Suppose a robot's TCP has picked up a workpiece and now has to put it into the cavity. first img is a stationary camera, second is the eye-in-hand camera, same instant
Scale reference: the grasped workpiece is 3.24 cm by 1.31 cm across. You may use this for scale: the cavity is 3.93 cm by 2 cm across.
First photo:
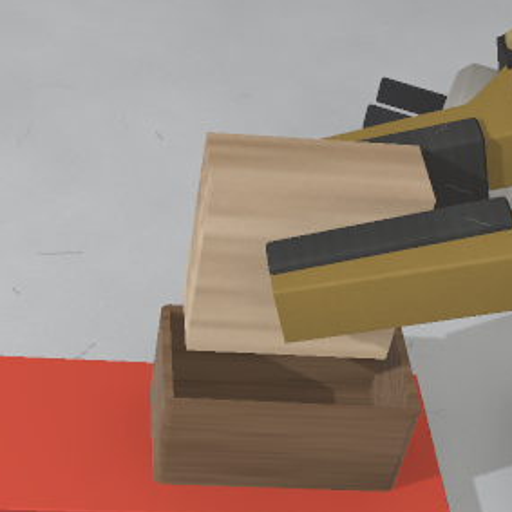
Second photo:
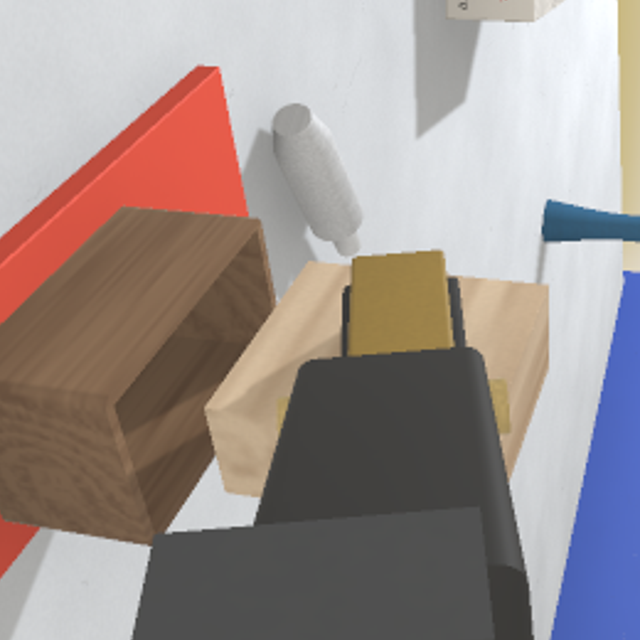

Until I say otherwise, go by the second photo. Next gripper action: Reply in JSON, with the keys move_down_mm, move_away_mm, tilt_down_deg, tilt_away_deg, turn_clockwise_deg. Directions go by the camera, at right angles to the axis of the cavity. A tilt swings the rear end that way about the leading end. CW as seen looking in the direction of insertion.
{"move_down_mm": 1.3, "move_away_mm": -1.6, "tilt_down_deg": 0, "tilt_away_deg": 0, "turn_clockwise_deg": 0}
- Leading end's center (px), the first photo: (282, 325)
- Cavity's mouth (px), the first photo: (287, 357)
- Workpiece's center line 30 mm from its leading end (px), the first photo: (315, 182)
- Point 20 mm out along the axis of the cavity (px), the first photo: (308, 270)
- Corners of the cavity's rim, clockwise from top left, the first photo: (169, 310), (391, 321), (411, 407), (173, 397)
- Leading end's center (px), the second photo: (269, 370)
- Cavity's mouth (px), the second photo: (209, 372)
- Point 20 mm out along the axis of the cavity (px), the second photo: (355, 391)
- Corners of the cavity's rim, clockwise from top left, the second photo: (257, 228), (280, 348), (154, 534), (113, 405)
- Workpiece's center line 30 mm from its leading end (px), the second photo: (496, 399)
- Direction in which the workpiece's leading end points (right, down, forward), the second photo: [-0.96, -0.12, 0.25]
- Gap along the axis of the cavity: 7.5 mm
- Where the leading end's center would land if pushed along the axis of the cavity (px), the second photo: (216, 363)
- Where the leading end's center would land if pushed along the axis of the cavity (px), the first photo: (275, 357)
